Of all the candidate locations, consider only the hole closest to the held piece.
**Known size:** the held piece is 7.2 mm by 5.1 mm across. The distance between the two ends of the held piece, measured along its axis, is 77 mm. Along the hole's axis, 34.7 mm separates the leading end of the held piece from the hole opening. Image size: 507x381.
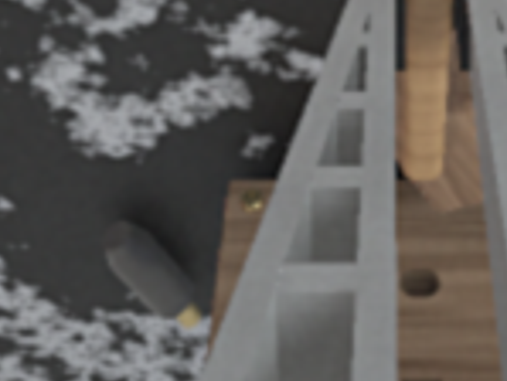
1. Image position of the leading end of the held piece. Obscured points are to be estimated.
(422, 167)
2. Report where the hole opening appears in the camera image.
(419, 282)
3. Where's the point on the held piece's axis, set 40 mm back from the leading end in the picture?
(426, 40)
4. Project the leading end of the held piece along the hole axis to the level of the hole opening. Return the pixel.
(419, 268)
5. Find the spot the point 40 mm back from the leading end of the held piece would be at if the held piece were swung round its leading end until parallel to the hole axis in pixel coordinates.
(427, 21)
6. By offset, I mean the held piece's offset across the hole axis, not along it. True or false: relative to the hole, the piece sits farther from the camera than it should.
True
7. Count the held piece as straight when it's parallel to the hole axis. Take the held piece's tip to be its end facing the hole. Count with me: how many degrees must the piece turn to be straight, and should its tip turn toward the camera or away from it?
5.3 degrees, toward the camera.
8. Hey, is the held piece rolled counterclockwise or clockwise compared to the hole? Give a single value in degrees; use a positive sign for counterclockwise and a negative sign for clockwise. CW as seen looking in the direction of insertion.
0.0
